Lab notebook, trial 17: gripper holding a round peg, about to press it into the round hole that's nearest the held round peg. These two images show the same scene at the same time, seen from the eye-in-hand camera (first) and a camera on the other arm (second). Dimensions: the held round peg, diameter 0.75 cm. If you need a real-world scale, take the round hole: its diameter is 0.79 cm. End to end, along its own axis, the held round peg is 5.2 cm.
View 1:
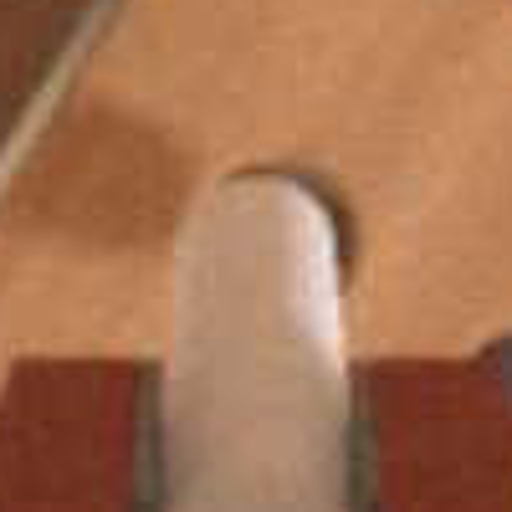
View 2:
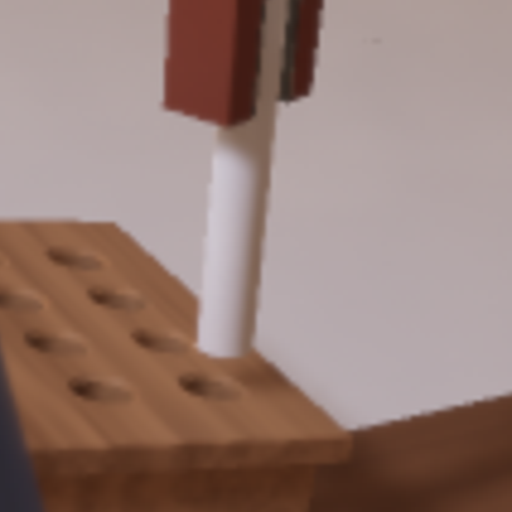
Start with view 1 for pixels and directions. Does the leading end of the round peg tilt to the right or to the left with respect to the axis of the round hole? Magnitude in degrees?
Left, 6°

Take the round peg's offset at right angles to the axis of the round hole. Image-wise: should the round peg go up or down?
Down

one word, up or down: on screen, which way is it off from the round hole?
up

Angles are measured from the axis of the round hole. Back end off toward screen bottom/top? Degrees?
Toward screen bottom, 2°
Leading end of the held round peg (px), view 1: (255, 251)
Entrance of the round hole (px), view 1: (269, 241)
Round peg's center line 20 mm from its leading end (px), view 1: (255, 352)
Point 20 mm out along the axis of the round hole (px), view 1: (224, 321)
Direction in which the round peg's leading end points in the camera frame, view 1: [0.00, -0.16, 0.99]
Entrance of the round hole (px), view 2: (212, 386)
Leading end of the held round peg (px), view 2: (225, 346)
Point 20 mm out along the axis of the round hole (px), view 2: (239, 247)
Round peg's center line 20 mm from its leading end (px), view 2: (238, 208)
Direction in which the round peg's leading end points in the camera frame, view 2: [-0.16, 0.92, 0.37]
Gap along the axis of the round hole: 6.1 mm
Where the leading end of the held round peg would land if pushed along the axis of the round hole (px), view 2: (217, 387)
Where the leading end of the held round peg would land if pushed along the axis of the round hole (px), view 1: (268, 228)
